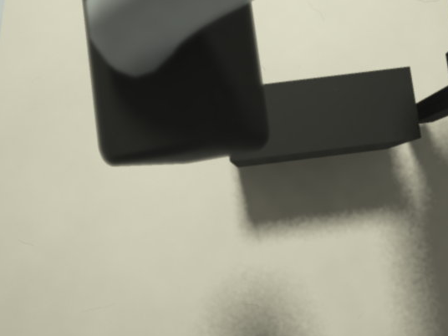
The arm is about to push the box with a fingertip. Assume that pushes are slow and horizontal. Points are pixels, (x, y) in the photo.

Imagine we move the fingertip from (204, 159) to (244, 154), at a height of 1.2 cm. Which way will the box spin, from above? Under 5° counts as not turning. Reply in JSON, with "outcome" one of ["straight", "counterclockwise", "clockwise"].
{"outcome": "straight"}
